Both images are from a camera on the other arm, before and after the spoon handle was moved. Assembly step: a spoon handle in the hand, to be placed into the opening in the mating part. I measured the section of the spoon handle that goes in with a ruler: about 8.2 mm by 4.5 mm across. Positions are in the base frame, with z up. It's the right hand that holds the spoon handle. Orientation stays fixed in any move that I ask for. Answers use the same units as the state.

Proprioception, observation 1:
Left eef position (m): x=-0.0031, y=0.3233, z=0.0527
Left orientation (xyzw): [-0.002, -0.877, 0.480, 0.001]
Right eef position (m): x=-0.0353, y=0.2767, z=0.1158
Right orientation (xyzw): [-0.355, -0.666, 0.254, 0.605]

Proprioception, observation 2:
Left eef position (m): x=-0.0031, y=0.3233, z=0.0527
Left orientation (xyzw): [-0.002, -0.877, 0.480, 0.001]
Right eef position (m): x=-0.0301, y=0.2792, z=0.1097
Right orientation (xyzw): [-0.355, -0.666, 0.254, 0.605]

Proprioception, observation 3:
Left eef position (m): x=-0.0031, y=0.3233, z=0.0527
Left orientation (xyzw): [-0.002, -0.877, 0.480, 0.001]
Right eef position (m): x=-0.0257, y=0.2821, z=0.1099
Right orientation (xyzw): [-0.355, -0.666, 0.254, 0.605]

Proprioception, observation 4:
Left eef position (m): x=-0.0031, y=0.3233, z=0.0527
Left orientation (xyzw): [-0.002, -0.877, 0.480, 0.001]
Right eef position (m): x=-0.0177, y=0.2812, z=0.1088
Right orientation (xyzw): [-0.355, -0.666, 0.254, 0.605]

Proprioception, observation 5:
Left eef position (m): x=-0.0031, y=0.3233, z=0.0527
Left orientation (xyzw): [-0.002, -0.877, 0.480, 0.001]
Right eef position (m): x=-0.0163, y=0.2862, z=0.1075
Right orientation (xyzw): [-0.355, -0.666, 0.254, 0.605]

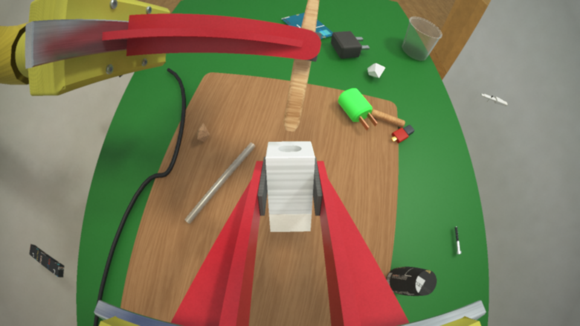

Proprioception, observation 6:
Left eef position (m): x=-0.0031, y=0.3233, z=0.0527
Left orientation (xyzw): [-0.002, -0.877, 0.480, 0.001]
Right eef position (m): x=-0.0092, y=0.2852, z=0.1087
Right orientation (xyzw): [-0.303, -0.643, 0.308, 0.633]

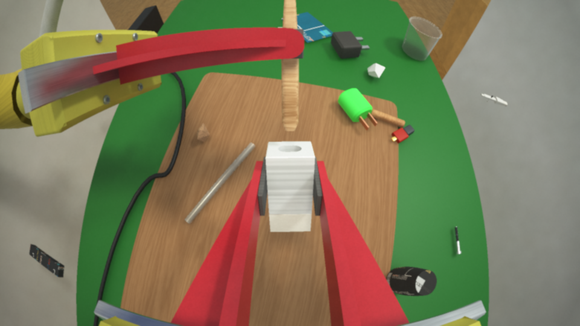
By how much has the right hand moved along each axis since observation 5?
x=0.0071, y=-0.0010, z=0.0012
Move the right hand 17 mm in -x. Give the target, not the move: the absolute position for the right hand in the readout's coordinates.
x=-0.0262, y=0.2852, z=0.1087
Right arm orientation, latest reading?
[-0.303, -0.643, 0.308, 0.633]
